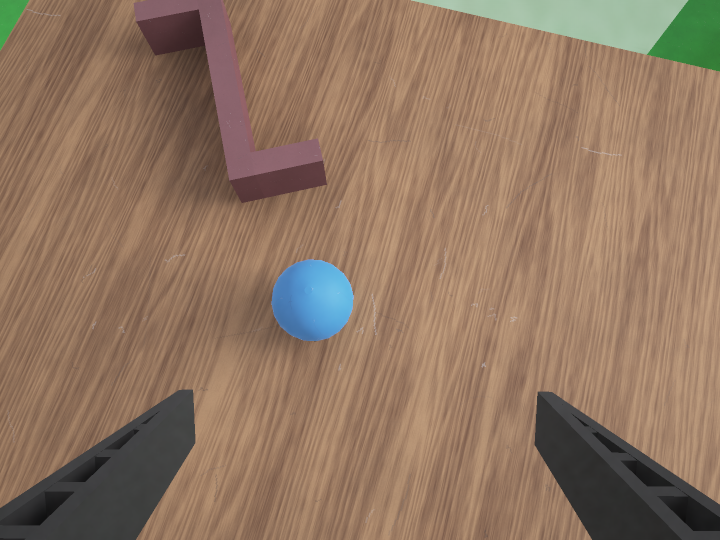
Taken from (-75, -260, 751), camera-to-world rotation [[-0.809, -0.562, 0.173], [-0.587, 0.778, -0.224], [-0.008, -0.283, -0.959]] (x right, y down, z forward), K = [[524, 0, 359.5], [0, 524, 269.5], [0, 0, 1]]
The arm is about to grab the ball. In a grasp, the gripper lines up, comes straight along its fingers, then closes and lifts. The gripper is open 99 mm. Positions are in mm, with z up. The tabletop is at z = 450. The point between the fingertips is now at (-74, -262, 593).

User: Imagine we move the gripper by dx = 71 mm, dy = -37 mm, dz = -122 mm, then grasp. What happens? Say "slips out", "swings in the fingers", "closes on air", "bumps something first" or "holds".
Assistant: holds
